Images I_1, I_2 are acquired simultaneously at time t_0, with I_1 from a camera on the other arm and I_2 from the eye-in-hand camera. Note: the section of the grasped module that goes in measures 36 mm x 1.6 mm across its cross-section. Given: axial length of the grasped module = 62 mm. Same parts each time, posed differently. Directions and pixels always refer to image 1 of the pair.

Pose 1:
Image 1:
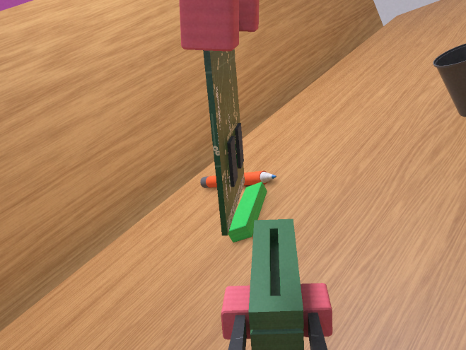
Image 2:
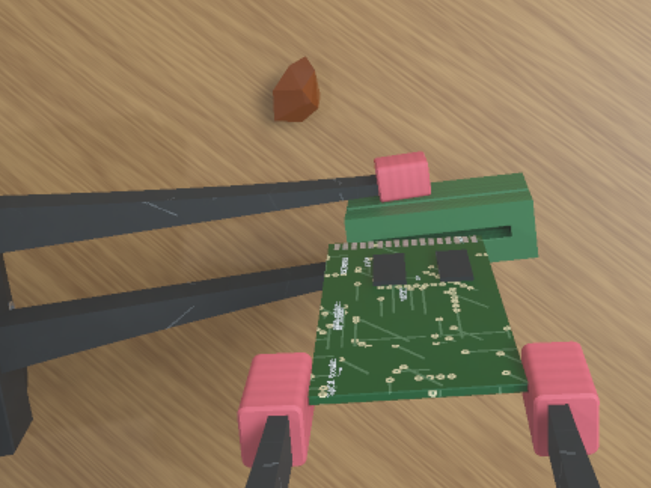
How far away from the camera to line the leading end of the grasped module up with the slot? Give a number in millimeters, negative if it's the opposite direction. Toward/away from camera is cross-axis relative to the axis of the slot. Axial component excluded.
7.4
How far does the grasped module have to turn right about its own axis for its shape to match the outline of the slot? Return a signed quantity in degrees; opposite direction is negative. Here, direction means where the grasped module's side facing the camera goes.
4
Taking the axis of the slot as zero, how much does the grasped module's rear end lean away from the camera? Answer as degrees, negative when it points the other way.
3
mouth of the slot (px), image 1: (274, 257)

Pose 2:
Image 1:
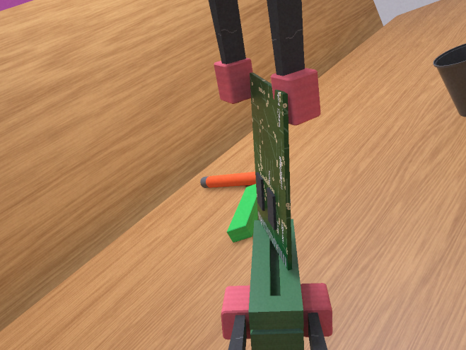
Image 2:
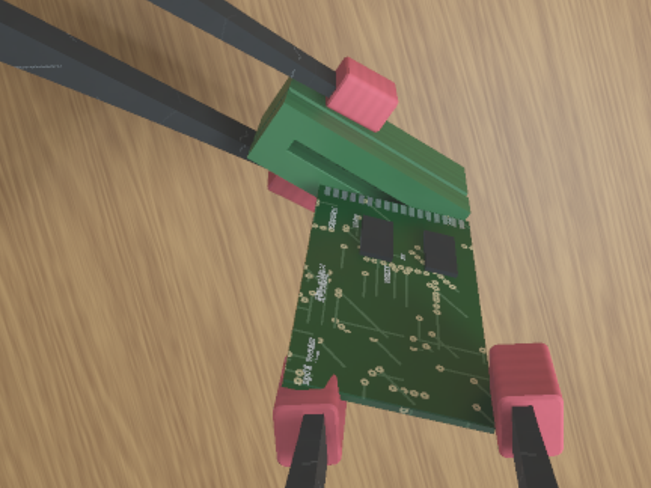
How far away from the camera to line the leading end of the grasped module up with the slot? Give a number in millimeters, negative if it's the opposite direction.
-9.2
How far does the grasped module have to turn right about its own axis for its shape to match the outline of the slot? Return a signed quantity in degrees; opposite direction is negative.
-18
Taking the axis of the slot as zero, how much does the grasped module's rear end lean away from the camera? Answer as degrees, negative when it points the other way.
0
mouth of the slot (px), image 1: (274, 257)

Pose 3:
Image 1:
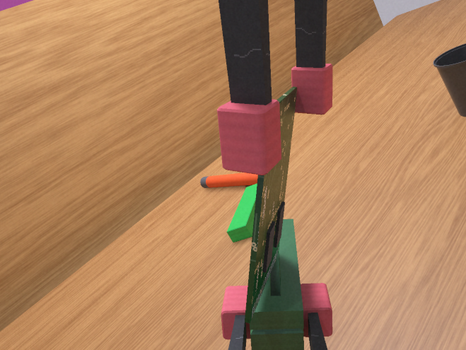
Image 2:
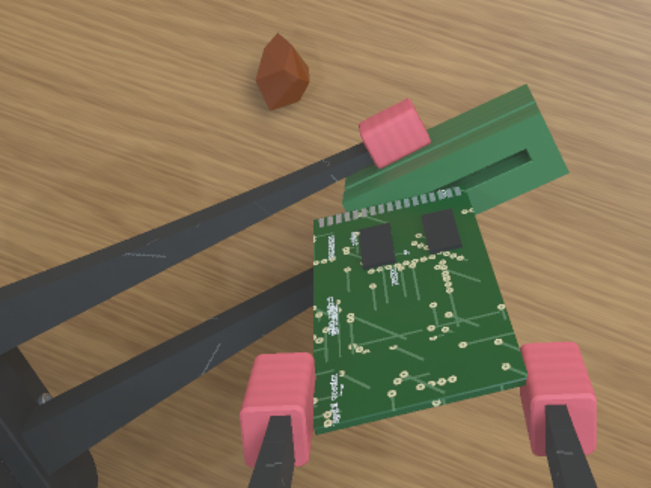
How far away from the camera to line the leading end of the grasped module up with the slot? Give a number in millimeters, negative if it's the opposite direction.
15.1
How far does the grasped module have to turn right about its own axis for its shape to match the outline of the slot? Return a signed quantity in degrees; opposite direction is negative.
14
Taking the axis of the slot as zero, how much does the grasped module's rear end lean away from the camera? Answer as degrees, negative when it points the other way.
2
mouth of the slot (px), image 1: (274, 257)

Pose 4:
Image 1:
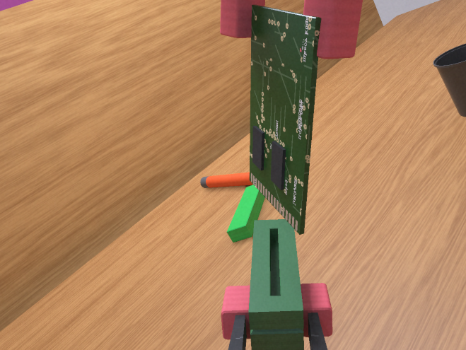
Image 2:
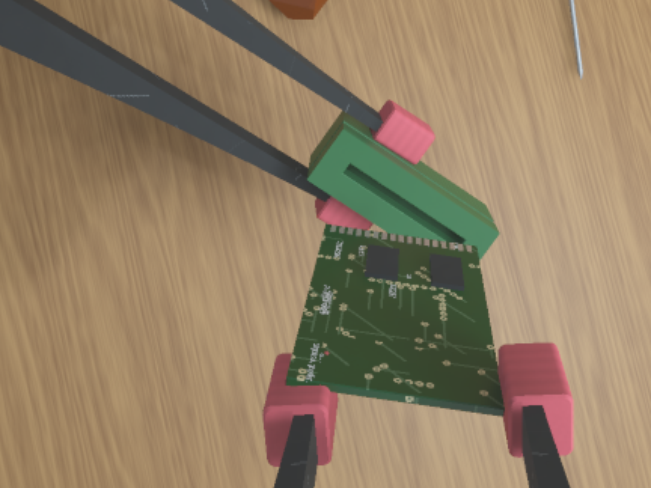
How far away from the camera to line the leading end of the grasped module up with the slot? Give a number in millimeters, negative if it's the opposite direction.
2.8
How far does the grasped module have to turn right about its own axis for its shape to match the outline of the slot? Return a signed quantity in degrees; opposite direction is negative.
-27
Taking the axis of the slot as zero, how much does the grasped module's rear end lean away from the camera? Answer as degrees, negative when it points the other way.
-3
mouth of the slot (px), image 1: (274, 257)
